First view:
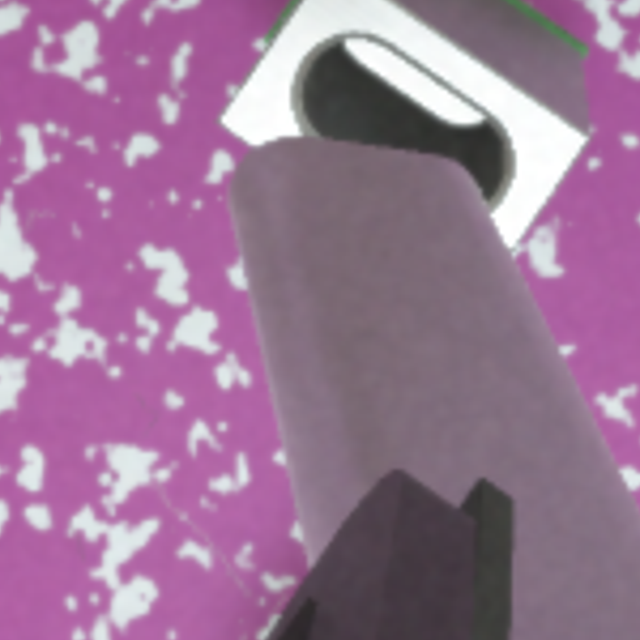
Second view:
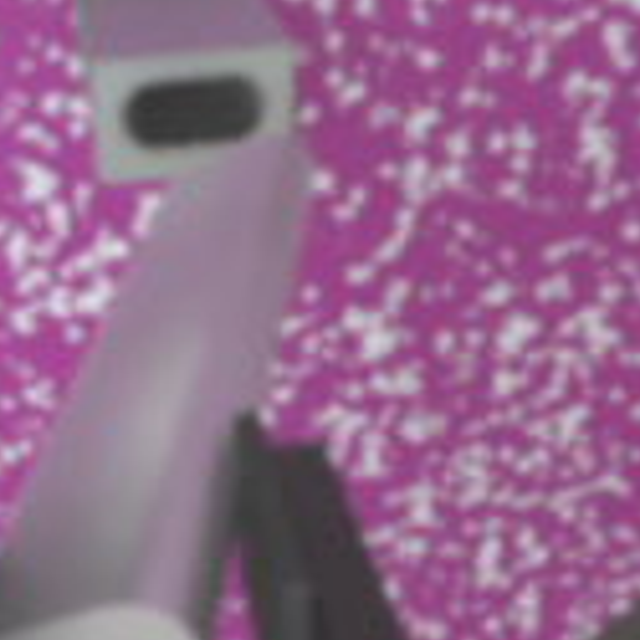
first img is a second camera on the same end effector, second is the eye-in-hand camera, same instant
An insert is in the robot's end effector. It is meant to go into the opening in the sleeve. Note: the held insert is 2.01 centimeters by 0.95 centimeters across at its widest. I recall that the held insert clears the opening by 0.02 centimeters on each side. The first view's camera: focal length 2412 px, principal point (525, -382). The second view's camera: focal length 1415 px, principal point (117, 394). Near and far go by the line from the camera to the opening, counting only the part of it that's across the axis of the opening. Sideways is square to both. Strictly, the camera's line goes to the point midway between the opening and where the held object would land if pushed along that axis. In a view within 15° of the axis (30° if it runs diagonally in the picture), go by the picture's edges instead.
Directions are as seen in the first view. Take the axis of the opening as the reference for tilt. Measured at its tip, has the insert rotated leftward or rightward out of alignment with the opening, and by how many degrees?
Leftward, 12°

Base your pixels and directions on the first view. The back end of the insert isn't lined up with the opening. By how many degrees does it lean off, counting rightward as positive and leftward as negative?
+12°

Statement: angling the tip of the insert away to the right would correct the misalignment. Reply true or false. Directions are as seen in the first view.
true

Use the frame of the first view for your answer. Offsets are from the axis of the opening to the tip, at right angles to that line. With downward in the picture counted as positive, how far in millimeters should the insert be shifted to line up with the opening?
+0.6 mm

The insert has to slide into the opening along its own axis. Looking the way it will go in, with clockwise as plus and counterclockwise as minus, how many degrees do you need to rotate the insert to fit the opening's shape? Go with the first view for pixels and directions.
+23°

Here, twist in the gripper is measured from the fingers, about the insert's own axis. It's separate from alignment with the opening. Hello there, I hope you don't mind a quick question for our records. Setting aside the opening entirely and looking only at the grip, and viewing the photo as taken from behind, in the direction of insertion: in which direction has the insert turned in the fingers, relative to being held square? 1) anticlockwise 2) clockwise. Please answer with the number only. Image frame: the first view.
1

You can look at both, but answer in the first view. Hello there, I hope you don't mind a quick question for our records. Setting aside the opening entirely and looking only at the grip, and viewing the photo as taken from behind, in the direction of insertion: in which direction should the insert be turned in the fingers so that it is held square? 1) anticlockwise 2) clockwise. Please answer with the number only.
2

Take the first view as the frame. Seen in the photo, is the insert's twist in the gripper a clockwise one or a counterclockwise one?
It's a counterclockwise twist.

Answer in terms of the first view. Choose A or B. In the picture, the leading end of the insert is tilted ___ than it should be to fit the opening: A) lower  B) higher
B

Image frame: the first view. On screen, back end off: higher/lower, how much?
Lower, 9°

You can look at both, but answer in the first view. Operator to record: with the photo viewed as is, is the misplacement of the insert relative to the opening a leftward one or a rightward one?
Leftward

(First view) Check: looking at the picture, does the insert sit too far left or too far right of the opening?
Too far left
